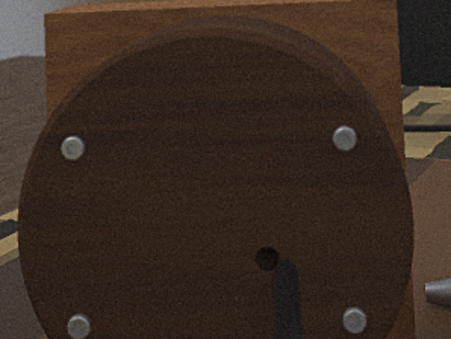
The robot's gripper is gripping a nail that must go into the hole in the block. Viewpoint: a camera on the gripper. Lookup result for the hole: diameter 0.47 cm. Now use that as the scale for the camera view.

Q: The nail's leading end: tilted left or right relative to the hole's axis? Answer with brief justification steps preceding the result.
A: Leading end at (284, 258)
20 mm back along its center line: (287, 311)
If it were straight, that would be at (281, 311)
The difference has a component of 5.6 px right
At about 6.44 px/mm, that's 5.6 / 6.44 = 0.9 mm
Its rear end leans asin(0.9 / 20) = 3° that way, so its leading end points left
Answer: Left
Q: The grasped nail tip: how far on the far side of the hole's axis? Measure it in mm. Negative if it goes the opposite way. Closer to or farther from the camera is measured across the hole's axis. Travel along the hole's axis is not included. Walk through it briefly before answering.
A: Leading end at (284, 258), hole at (267, 259)
Gap along the axis ≈ 11.4 mm
Pushed straight in, it lands at (286, 234)
Its miss has a component of 27.1 px closer to the camera
Scale that way ≈ 5.23 px/mm
Offset = 27.1 / 5.23 = 5.2 mm
Answer: -5.2
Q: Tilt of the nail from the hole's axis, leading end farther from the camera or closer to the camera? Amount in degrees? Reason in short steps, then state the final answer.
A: If it were straight, the nail would be seen about 22° from end-on
It's seen about 22° from end-on
Its rear end leans 22 - 22 = 0°
Answer: 0°
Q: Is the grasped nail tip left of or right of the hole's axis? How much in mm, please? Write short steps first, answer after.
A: Leading end at (284, 258), hole at (267, 259)
Gap along the axis ≈ 11.4 mm
Pushed straight in, it lands at (286, 234)
Its miss has a component of 16.6 px right
Scale that way ≈ 5.13 px/mm
Offset = 16.6 / 5.13 = 3.2 mm
Answer: Right, 3.2 mm
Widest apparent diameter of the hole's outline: 25 px
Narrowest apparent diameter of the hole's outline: 24 px
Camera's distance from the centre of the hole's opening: 17.0 cm
